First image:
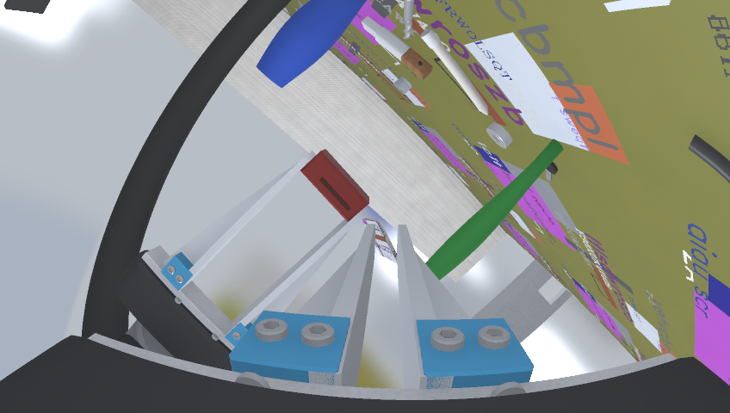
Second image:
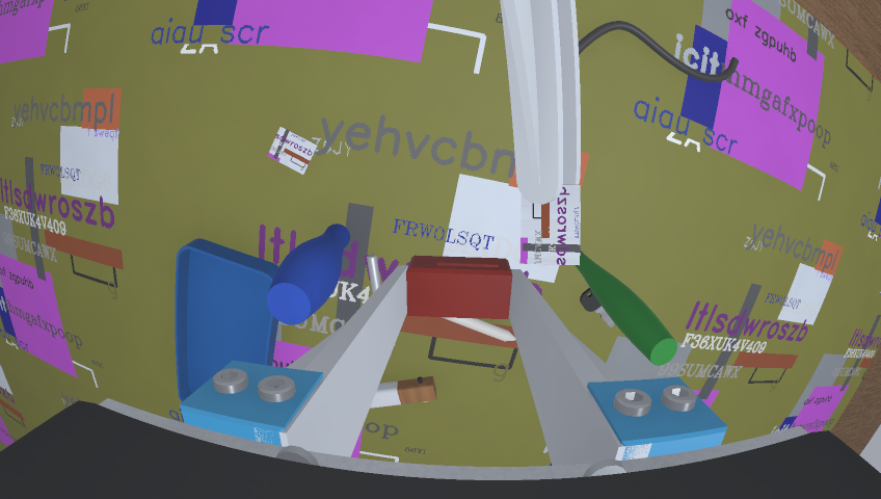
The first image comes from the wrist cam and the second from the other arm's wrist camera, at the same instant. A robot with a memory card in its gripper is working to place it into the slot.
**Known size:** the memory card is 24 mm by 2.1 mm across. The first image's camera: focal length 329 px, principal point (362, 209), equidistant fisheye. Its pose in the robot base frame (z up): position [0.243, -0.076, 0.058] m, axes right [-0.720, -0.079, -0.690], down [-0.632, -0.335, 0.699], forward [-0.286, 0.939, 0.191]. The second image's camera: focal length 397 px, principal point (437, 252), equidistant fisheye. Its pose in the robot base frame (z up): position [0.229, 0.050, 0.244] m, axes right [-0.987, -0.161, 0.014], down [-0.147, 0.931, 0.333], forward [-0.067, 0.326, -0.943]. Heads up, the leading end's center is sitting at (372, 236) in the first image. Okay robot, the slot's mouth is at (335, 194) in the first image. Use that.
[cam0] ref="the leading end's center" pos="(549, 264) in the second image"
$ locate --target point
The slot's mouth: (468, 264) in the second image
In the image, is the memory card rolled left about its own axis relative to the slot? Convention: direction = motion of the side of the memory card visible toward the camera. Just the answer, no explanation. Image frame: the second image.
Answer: Yes
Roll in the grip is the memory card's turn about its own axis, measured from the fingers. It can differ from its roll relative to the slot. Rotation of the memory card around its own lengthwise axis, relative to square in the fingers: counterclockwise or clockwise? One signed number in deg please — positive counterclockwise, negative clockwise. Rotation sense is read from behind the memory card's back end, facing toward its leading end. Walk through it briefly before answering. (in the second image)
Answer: Across its leading end, its midline runs from (520, 263) to (579, 265)
Square in the fingers, that would run from (525, 263) to (576, 265)
So it's rolled about 29° counterclockwise
Final answer: +29
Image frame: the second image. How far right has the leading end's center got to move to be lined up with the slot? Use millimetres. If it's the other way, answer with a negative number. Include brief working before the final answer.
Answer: Leading end at (549, 264), slot at (468, 264)
Gap along the axis ≈ 1.4 mm
Pushed straight in, it lands at (549, 267)
Its miss has a component of 81.7 px right
Scale that way ≈ 2.51 px/mm
Offset = 81.7 / 2.51 = 32.5 mm
Final answer: -32.5
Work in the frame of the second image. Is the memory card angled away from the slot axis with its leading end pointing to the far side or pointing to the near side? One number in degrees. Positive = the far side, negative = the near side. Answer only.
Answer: -19
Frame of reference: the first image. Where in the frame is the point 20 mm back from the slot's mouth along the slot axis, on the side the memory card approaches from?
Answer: (331, 201)
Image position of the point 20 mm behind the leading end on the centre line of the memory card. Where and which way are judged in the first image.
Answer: (382, 239)
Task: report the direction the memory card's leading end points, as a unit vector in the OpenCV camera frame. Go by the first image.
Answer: [-0.22, 0.00, 0.98]
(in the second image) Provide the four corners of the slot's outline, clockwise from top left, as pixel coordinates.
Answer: (437, 262), (498, 264), (499, 267), (436, 265)
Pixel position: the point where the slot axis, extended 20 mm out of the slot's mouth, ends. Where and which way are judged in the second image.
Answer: (469, 215)
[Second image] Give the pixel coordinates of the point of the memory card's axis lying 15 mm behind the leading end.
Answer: (550, 226)
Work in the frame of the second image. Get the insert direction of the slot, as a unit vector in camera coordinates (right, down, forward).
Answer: [-0.01, 0.94, 0.33]
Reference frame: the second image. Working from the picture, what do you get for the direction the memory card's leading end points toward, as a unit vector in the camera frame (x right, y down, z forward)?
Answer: [-0.03, 1.00, 0.00]
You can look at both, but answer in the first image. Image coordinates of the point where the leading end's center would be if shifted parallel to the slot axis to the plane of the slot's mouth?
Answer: (372, 235)
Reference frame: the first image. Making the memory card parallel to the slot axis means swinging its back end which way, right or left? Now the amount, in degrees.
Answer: 14° left
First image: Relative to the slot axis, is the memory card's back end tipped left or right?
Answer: Right
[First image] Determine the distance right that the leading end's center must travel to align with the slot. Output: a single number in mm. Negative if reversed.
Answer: -21.5
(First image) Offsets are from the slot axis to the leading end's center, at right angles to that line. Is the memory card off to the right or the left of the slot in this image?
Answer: The right
